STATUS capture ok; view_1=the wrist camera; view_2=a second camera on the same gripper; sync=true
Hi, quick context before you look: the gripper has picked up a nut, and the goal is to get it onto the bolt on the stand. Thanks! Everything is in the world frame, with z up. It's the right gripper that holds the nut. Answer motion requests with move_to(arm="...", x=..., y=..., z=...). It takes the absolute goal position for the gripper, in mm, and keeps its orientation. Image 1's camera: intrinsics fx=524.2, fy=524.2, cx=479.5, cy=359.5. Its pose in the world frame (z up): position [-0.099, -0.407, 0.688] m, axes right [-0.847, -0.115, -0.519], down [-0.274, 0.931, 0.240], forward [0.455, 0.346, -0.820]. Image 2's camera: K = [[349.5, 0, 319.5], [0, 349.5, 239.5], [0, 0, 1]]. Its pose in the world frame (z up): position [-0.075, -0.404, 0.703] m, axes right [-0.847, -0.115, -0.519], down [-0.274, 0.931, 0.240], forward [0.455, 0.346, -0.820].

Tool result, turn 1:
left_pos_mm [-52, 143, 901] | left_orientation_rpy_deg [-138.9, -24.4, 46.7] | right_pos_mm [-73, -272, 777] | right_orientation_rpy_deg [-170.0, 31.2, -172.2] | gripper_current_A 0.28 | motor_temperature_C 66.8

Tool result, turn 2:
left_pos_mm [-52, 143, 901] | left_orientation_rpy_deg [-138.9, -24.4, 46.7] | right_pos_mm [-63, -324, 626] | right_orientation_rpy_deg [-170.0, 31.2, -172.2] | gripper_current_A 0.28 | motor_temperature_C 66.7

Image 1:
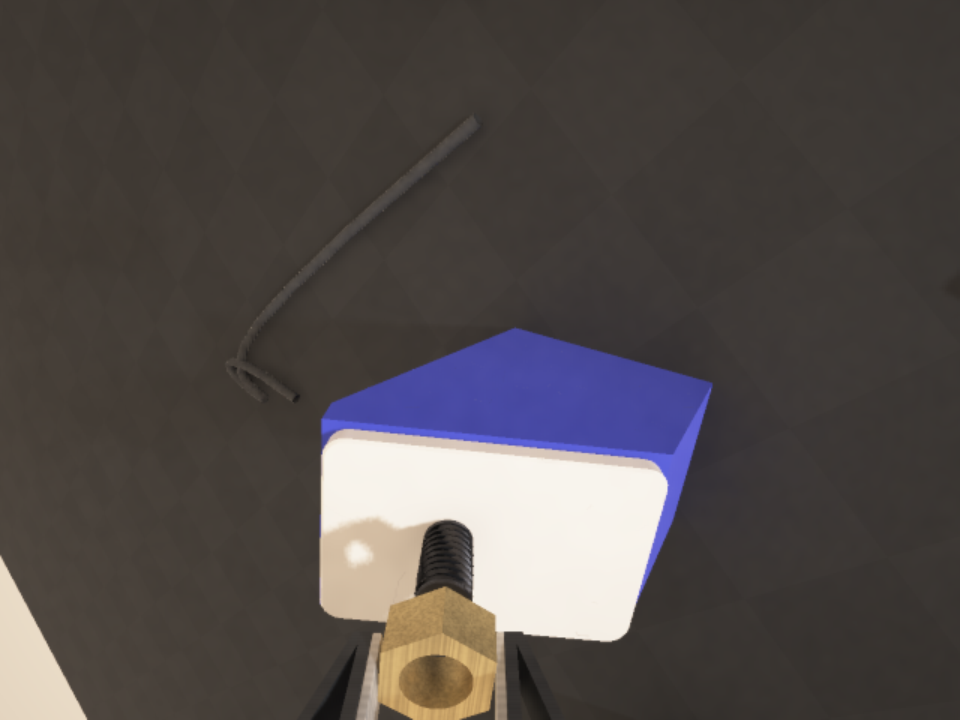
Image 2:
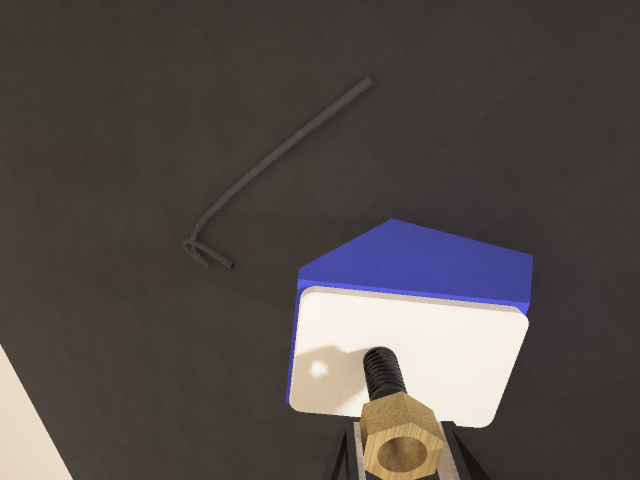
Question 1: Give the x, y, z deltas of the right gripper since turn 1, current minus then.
[10, -52, -151]

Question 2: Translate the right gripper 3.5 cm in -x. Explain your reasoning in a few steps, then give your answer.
Now at [-63, -324, 626]
Move by [-35, 0, 0]
x: -63 - 35 = -98
y: -324 + 0 = -324
z: 626 + 0 = 626
=> move_to(arm="right", x=-98, y=-324, z=626)

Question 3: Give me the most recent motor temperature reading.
66.7 C
